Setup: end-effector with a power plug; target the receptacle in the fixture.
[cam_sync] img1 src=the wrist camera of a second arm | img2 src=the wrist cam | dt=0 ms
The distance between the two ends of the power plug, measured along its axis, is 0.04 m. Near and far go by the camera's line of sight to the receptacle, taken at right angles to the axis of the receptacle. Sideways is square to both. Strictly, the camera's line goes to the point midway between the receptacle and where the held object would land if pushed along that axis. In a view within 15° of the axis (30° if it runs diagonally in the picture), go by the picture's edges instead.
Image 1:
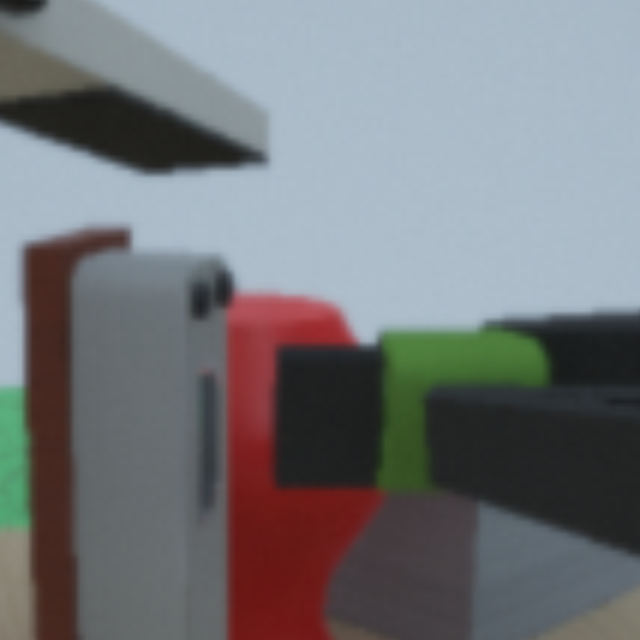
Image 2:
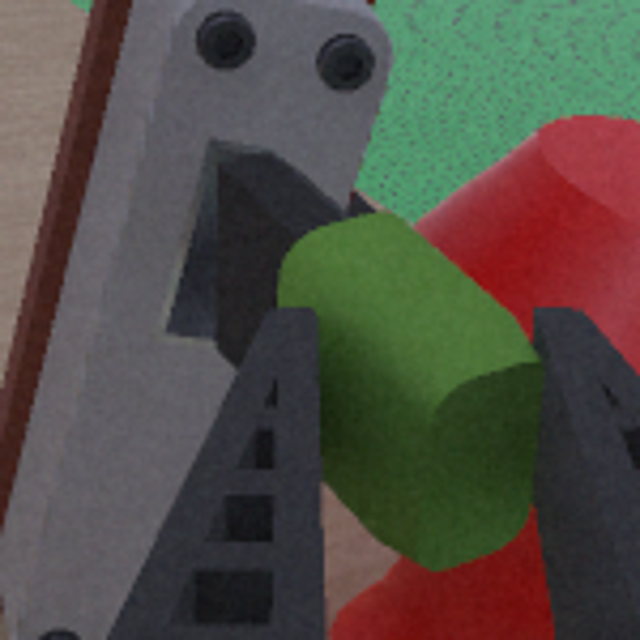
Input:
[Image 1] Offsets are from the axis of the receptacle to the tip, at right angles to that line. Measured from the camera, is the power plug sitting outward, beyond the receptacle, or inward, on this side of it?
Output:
Inward
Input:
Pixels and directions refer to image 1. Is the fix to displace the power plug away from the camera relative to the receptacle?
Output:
Yes
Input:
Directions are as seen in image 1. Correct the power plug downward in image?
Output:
Yes
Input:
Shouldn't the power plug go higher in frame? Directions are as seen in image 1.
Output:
No
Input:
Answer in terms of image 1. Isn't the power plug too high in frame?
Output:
Yes
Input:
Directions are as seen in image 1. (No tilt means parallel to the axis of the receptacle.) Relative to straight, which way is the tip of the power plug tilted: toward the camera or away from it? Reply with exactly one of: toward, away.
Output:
toward
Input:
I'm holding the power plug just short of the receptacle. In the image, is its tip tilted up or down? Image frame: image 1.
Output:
Down
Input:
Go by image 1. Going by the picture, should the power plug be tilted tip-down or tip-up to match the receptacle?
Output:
tip-up
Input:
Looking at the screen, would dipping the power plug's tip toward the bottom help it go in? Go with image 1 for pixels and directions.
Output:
No
